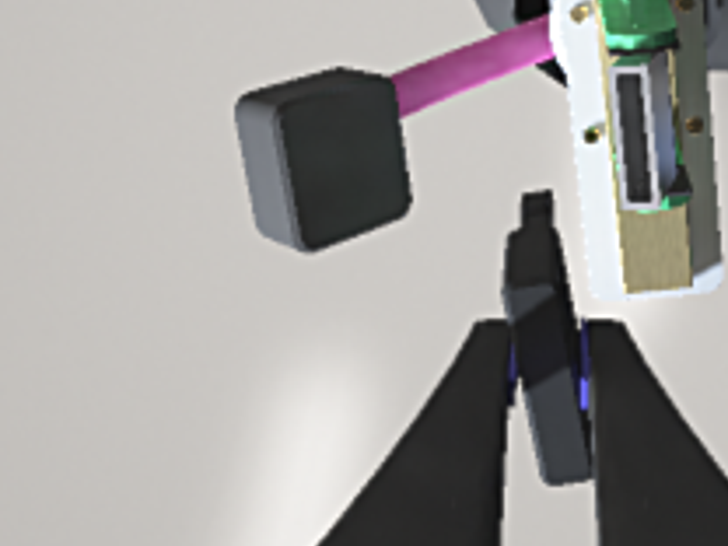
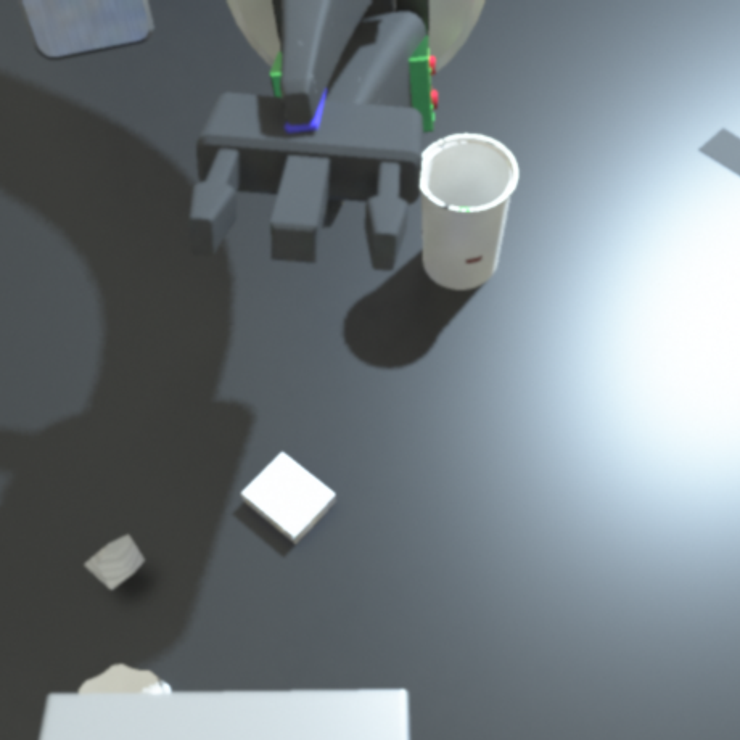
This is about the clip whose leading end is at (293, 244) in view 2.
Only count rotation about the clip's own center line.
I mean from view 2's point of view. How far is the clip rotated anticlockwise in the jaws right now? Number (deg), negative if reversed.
-10.3
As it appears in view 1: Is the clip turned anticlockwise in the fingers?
yes
